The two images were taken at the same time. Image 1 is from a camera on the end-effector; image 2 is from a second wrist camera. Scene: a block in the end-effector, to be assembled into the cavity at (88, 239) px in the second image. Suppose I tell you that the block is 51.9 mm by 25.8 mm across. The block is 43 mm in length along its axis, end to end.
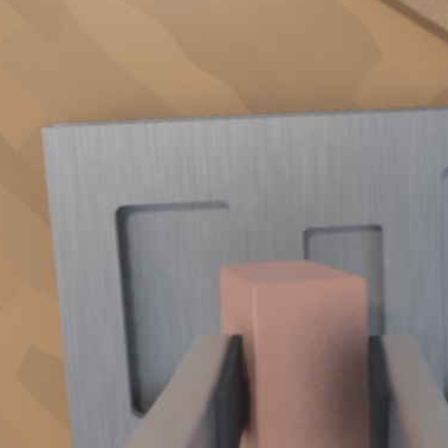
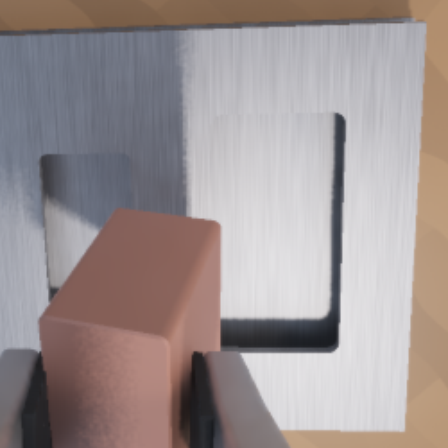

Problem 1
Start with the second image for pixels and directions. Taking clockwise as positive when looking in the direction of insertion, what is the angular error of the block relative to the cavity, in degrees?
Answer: 2°
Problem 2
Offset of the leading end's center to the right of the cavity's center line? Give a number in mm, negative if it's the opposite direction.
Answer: 25
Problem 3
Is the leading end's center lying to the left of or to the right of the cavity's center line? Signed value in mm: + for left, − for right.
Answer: -25
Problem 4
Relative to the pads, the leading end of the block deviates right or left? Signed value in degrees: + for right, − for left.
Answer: 18
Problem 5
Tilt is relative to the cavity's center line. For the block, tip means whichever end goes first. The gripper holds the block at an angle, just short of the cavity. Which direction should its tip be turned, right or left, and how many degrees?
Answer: Left, 11 degrees
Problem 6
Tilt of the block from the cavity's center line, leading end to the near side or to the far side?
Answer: Near side
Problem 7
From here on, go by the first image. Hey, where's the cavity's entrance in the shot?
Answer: [345, 302]
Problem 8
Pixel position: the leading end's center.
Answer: [269, 357]
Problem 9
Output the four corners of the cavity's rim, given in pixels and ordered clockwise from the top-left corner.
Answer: [302, 228], [383, 223], [387, 374], [309, 379]
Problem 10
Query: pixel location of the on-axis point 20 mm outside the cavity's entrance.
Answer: [352, 324]
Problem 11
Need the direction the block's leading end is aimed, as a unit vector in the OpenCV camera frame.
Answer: [-0.28, 0.04, 0.96]
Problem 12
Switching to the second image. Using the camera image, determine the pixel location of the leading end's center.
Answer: [168, 306]
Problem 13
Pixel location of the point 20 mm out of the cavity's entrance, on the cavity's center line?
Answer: [78, 265]
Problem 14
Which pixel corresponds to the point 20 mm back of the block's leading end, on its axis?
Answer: [143, 358]
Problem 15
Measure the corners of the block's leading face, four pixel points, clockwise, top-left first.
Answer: [115, 208], [220, 221], [217, 397], [124, 378]
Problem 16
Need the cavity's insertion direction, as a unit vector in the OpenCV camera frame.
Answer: [0.09, -0.26, 0.96]
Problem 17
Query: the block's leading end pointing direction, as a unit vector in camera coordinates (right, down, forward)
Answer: [0.32, -0.42, 0.85]
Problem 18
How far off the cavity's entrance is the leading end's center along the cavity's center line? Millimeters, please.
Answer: 43 mm
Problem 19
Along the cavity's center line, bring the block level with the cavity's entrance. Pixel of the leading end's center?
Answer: [174, 242]
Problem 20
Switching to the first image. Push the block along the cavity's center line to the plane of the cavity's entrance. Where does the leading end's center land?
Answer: [269, 303]
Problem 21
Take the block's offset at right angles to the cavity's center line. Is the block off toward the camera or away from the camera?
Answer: toward the camera
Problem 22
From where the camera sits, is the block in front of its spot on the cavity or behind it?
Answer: in front
